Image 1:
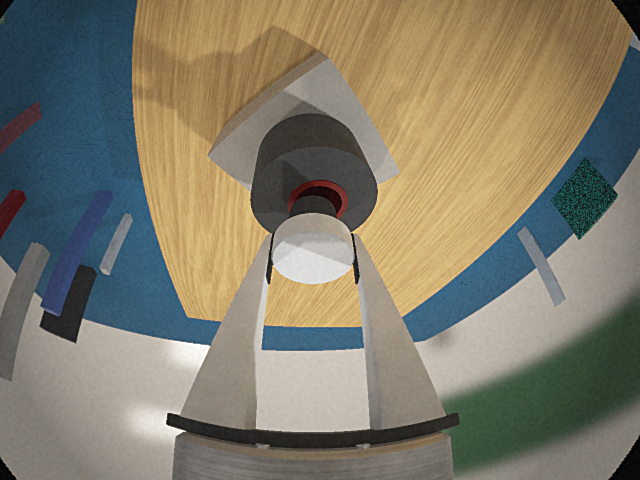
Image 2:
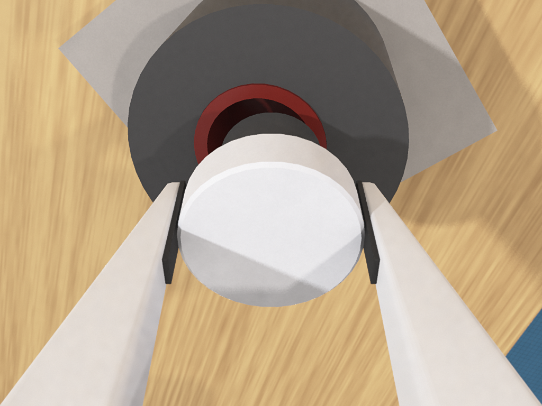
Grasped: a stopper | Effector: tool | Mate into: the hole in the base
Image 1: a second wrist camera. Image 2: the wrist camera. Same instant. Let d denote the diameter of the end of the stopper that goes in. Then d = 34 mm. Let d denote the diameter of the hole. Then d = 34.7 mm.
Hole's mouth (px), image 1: (317, 205)
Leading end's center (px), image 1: (312, 214)
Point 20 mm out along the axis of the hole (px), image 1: (321, 225)
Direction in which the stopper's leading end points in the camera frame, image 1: [0.00, -0.72, 0.70]
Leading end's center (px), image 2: (271, 157)
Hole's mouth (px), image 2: (259, 148)
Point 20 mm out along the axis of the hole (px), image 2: (252, 178)
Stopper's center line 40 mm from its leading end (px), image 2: (271, 239)
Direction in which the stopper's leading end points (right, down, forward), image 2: [0.00, -0.58, 0.81]
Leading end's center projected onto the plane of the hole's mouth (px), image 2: (273, 147)
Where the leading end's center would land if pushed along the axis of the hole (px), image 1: (311, 206)
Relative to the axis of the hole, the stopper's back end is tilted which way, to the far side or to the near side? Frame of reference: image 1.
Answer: Near side
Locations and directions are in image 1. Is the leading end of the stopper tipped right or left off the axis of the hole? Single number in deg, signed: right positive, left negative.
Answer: +4
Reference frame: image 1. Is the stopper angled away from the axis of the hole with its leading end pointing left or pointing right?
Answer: Right
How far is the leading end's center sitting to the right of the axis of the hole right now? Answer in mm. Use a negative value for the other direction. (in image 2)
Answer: +4
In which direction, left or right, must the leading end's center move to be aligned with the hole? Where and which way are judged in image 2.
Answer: Left
